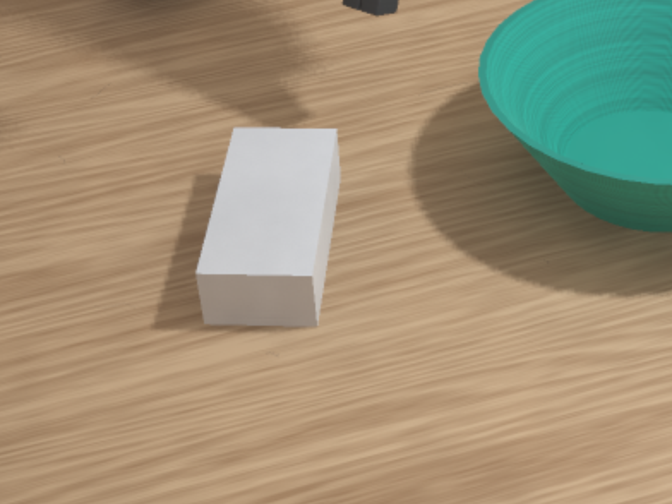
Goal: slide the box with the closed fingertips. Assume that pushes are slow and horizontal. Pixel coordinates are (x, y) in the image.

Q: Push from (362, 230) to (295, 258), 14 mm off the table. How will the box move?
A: It slides, and turns clockwise by about 25° (seen from above).

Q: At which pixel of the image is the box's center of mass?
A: (273, 222)

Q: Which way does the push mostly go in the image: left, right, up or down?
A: left
